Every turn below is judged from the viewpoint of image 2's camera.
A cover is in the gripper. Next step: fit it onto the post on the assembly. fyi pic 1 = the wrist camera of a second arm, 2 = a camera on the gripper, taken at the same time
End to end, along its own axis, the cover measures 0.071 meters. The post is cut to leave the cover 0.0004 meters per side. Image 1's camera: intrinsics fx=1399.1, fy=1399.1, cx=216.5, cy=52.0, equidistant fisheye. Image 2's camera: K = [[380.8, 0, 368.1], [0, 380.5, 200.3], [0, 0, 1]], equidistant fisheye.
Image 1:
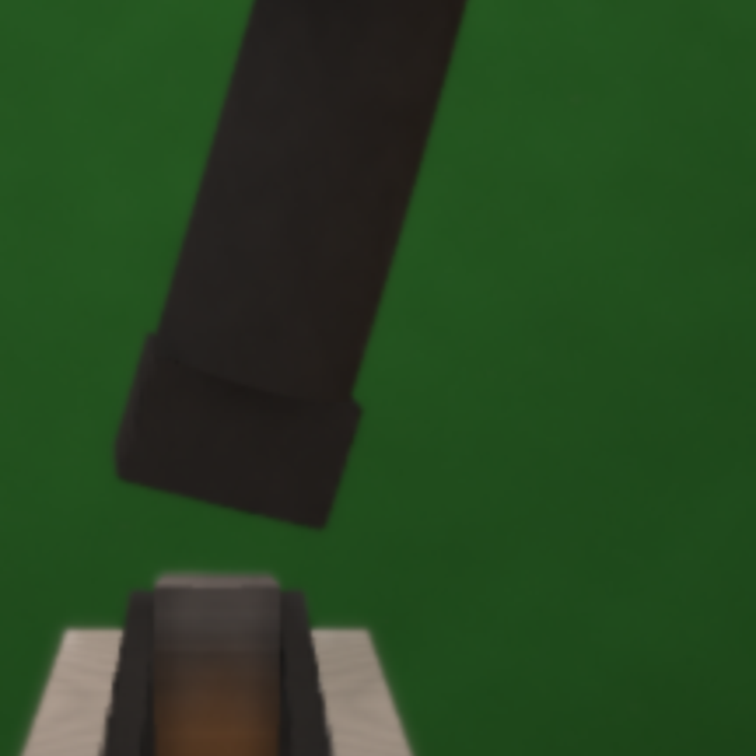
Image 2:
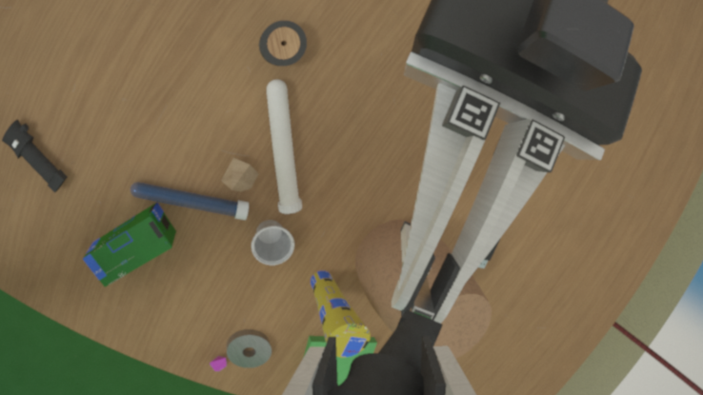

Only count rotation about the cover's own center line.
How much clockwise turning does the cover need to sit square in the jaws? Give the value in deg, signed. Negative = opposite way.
-19.6
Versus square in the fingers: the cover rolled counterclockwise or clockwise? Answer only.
clockwise
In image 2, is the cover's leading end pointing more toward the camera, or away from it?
away
